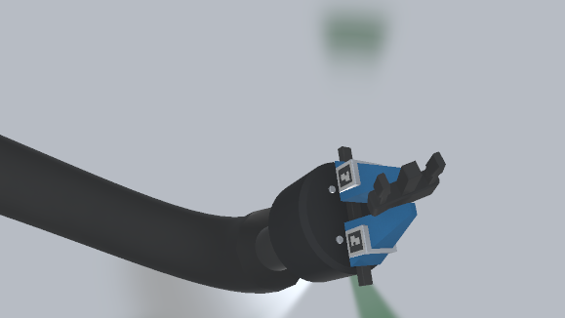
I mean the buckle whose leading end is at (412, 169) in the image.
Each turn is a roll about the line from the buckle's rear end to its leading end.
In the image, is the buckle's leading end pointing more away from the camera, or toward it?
Toward
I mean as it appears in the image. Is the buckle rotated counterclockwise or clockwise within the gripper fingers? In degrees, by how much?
14° counterclockwise
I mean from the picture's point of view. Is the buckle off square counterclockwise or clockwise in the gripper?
Counterclockwise
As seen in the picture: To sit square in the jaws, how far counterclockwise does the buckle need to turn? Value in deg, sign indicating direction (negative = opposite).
-14
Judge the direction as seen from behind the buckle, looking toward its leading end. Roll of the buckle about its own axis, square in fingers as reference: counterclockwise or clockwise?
Clockwise
